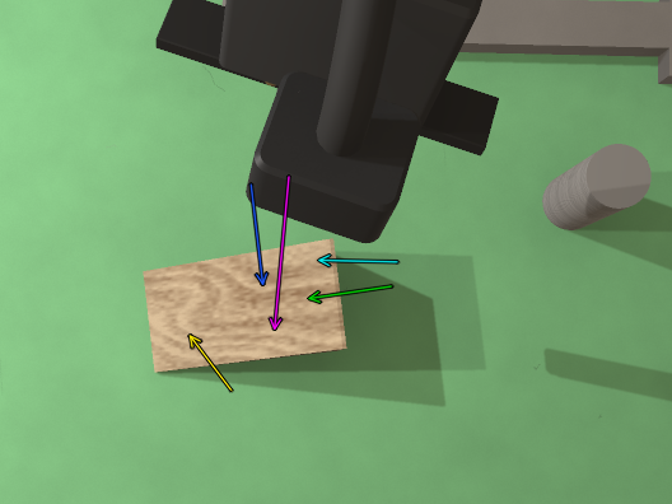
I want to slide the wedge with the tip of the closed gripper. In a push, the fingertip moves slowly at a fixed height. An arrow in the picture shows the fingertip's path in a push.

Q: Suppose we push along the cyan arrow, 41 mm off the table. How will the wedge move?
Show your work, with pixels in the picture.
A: The push goes from [397, 261] to [319, 260].
In the picture, it goes mostly left.
The center of mass is at [268, 306]. Projected to the push's height, it's at [269, 302].
The push's line passes above the center of mass.
Pushing left, above the center of mass, turns it counterclockwise.
Answer: It slides, and turns counterclockwise by about 10° (seen from above).
